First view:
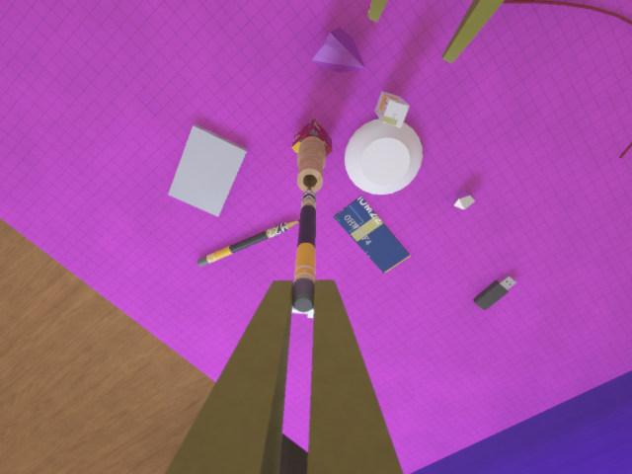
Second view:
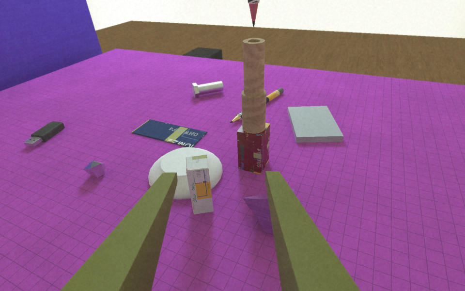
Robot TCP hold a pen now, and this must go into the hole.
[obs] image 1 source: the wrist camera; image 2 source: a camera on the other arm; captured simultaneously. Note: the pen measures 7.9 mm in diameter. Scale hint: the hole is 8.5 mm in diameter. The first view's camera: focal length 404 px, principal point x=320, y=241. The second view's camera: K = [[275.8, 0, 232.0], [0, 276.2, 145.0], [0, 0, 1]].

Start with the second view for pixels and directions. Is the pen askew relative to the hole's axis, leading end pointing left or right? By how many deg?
right, 0.3°
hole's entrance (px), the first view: x=309, y=181
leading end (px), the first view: x=309, y=186
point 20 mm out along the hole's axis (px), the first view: x=309, y=193
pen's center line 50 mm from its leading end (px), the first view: x=307, y=223
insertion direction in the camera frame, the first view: [0.00, -0.47, 0.88]
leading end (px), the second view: x=253, y=26
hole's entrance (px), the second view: x=253, y=40
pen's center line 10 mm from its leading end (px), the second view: x=253, y=11
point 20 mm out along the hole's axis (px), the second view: x=253, y=10
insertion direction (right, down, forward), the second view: [0.04, 0.82, 0.57]
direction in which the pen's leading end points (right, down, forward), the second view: [0.05, 0.82, 0.56]
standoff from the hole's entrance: 0.0094 m
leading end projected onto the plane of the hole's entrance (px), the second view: x=253, y=40
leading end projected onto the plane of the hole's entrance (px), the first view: x=310, y=181
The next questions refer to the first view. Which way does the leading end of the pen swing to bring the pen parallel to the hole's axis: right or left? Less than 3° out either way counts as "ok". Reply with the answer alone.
ok
